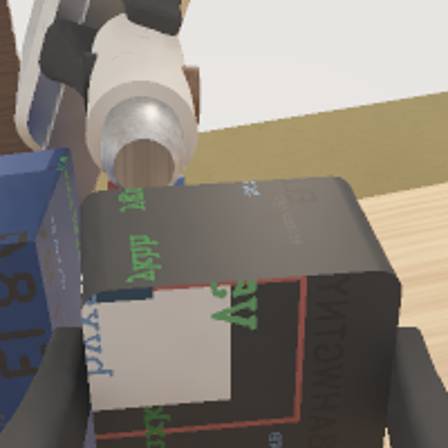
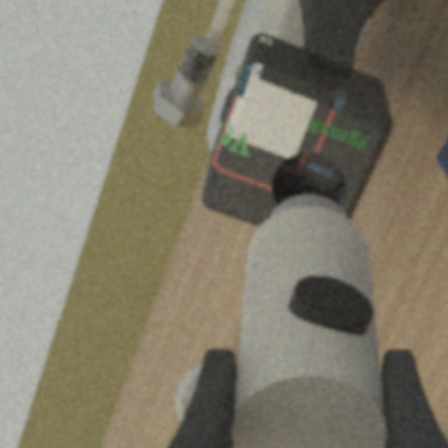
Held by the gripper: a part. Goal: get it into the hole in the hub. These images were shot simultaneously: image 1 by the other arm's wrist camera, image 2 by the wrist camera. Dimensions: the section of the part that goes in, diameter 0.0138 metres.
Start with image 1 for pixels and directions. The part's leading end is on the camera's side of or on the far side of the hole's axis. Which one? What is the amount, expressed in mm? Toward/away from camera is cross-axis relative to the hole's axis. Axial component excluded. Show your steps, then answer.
Image 1: tip at [144, 167], hole at [239, 313]
Image 2: tip at [308, 221], hole at [308, 187]
Let g be the gap along the axis, d the offset away from image 1's camera, and s the offset to the right in image 1
s ≈ -9.3 mm
In image 1 it looks 26.3 mm out along the axis: 0.57 g - 0.82 d - 0.05 s = 26.3
In image 2 it looks 5.5 mm out along the axis: 0.41 g + 0.46 d + 0.79 s = 5.5
Solving: g = 37.5 mm, d = -5.5 mm
=> camera's side, 5.5 mm

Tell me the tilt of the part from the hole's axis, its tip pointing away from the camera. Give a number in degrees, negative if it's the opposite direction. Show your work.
Tip at [144, 167]
50 mm back along its center line: [137, 63]
If it were straight, that would be at [128, 60]
The difference has a component of 5.1 px away from the camera
At about 4.94 px/mm, that's 5.1 / 4.94 = 1.0 mm
Its tail end leans asin(1.0 / 50) = 1° that way, so its tip points towards the camera
=> -1

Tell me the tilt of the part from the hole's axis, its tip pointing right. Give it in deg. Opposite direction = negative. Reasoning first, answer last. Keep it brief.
Tip at [144, 167]
50 mm back along its center line: [137, 63]
If it were straight, that would be at [128, 60]
The difference has a component of 8.6 px right
At about 4.99 px/mm, that's 8.6 / 4.99 = 1.7 mm
Its tail end leans asin(1.7 / 50) = 2° that way, so its tip points left
=> -2
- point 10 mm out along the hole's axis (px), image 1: [229, 274]
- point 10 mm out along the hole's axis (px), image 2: [308, 208]
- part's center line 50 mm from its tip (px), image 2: [309, 416]
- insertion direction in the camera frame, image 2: [-0.01, -0.60, 0.80]
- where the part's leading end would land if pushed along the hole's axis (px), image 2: [308, 137]
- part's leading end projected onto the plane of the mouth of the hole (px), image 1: [162, 293]
